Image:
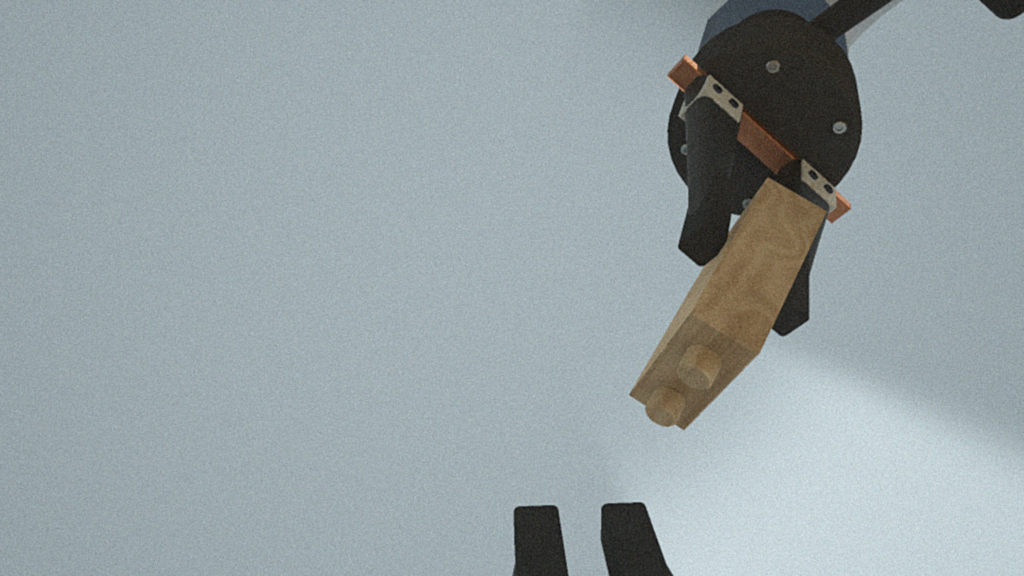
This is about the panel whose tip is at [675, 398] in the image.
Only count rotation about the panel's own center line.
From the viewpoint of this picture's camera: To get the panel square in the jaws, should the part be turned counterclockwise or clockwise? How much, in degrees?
Clockwise, 17°

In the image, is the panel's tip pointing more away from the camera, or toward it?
Toward

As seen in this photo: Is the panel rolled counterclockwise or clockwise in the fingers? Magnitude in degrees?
Counterclockwise, 17°

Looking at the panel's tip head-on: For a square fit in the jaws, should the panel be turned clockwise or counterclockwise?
Clockwise
